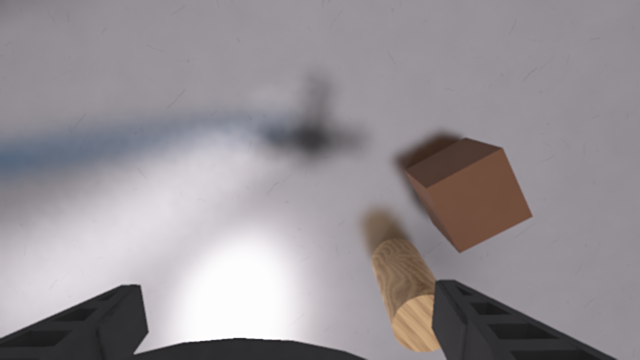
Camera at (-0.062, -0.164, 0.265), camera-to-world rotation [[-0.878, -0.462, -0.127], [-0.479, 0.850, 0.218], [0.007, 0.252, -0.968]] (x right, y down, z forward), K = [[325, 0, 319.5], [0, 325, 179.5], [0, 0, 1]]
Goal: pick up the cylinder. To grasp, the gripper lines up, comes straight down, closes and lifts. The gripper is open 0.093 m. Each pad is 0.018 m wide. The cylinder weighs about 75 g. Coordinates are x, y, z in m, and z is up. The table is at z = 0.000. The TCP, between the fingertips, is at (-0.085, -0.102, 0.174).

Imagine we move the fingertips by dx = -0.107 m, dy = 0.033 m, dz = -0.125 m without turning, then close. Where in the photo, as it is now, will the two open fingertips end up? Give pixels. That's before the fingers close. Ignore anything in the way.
(347, 295) and (469, 294)

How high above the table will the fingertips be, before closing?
0.049 m

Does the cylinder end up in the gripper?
Yes
